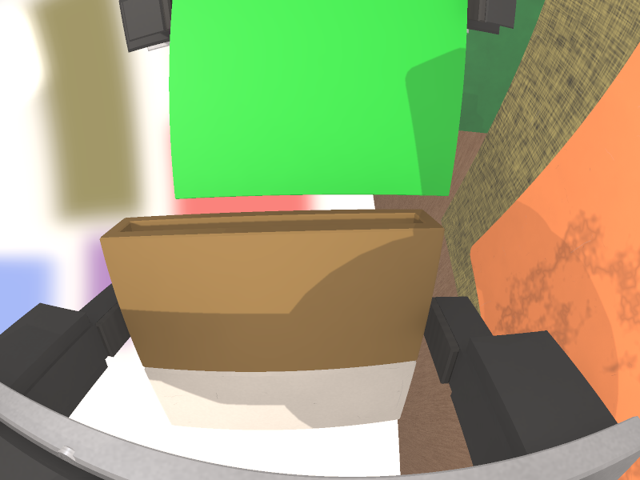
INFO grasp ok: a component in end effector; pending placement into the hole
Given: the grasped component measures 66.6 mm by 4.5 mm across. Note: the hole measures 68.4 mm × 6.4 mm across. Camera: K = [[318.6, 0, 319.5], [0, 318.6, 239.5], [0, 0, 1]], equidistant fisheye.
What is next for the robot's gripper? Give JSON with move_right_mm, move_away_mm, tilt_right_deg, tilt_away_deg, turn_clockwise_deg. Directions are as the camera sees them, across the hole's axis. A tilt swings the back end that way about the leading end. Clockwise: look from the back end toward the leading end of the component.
{"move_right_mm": -12.2, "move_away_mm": -7.3, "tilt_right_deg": -2, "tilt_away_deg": 1, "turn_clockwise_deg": 6}
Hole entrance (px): (266,220)
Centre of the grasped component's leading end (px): (321,192)
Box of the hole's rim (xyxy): [118, 213, 424, 231]
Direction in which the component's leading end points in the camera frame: [-0.05, 0.91, 0.42]
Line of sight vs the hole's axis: 70.3°
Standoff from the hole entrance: 4.1 mm
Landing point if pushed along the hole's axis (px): (321,208)
